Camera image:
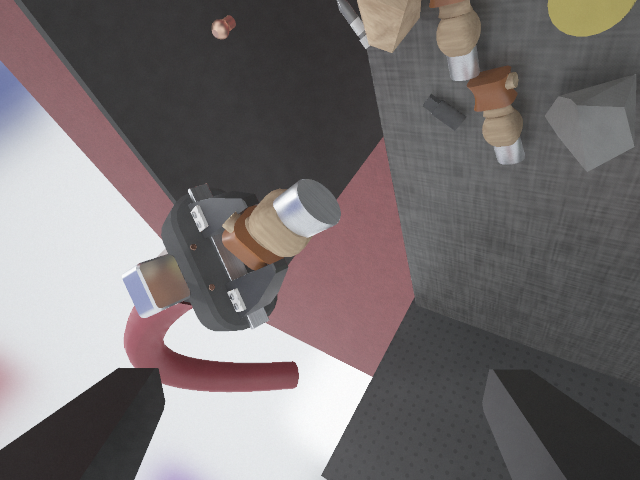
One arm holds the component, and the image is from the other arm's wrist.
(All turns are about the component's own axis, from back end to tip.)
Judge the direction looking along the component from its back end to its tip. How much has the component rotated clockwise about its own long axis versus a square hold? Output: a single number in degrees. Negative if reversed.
+26
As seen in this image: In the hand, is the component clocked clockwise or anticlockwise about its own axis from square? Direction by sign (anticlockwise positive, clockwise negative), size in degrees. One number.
+26
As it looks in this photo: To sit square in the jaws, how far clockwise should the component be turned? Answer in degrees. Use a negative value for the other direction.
+26
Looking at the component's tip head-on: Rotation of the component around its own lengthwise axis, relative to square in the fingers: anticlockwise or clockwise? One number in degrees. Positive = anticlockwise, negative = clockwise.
+26
